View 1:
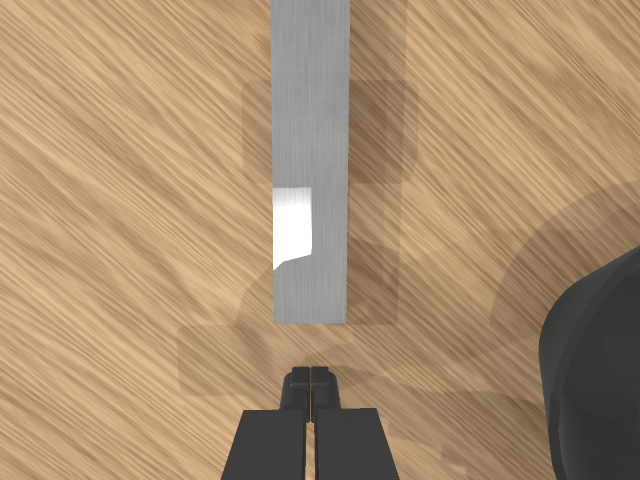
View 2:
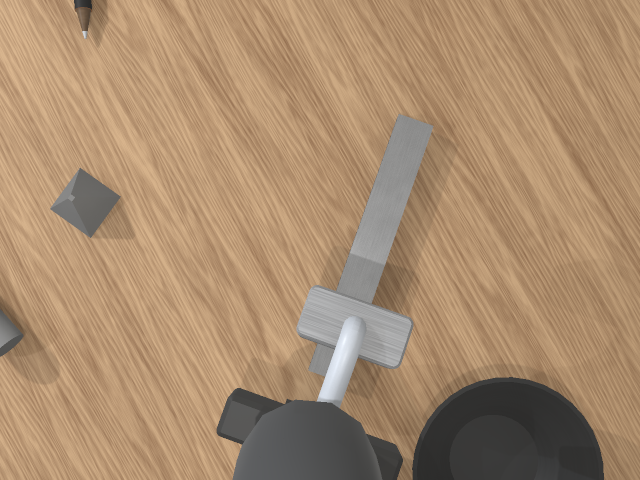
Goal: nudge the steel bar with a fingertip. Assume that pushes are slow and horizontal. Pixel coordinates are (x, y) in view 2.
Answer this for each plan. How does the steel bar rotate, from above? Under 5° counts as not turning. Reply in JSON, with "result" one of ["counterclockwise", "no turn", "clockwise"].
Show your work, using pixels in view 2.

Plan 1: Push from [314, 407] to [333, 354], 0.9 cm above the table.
Center of mass: [370, 247]
The line of the push goes through the center of mass.
That leaves almost no lever to turn it.
Answer: {"result": "no turn"}
